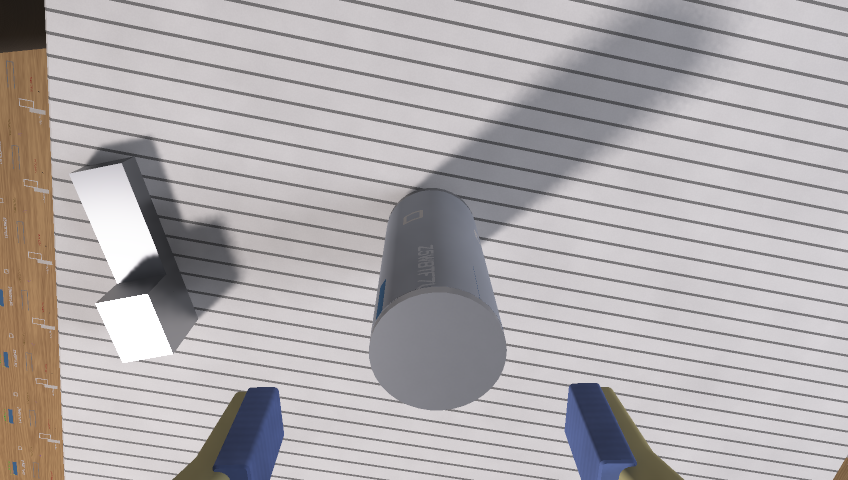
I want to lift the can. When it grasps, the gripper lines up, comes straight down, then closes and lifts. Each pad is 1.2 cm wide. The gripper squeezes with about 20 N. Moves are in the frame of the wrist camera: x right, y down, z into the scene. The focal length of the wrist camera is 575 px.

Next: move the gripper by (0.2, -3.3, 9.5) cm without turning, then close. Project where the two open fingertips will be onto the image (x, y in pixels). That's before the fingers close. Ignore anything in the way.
(342, 262) and (513, 260)

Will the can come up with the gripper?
No.

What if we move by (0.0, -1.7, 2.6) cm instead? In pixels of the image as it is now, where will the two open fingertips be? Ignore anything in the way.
(304, 326) and (544, 324)

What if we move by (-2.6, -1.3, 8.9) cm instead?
(271, 313) and (446, 311)

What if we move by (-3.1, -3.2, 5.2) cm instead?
(229, 270) and (437, 268)

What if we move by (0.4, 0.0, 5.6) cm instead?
(333, 362) and (536, 360)
